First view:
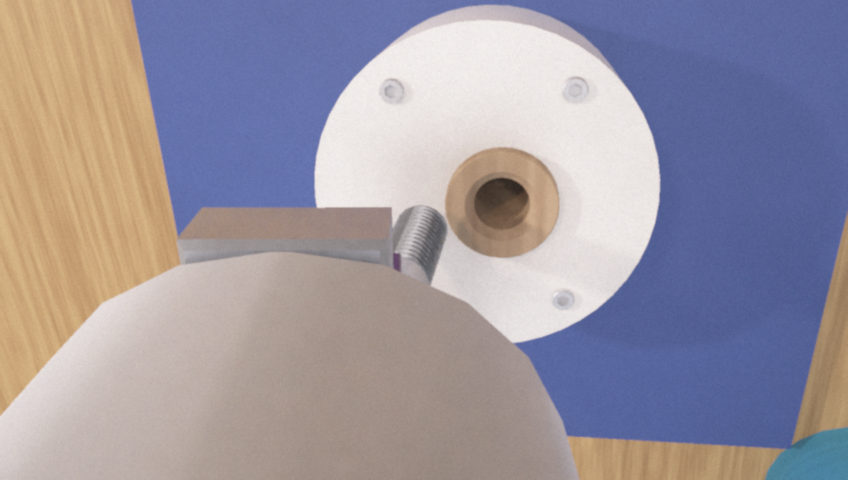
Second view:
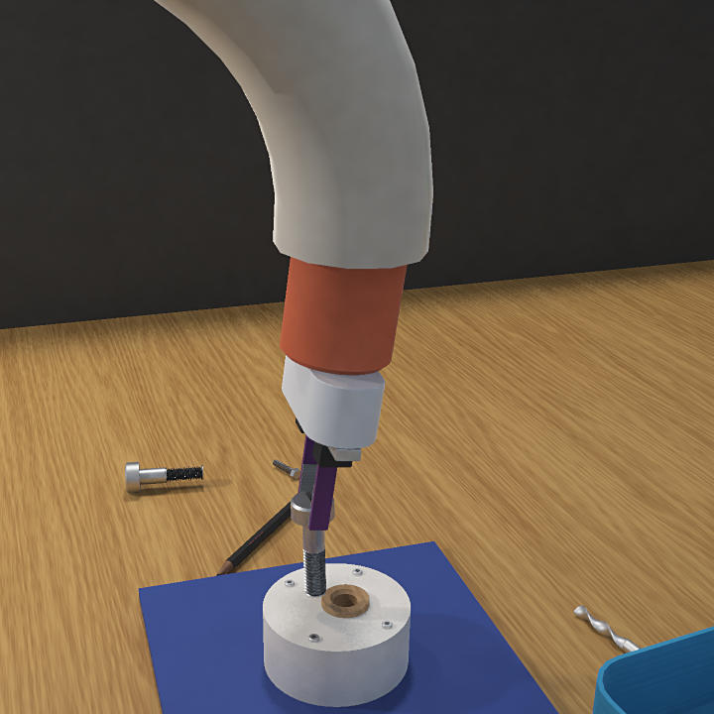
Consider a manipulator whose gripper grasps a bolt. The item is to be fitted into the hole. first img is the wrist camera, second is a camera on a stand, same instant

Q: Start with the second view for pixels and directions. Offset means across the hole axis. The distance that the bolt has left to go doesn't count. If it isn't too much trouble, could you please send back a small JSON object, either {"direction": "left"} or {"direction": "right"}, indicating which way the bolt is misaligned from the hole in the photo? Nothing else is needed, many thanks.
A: {"direction": "left"}

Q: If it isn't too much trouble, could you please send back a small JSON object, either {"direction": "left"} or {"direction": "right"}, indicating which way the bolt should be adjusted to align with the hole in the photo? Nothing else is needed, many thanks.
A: {"direction": "right"}

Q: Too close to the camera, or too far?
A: Too close.

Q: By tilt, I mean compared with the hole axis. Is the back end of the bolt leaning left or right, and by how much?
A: Left, 2°

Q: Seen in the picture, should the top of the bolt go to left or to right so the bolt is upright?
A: right
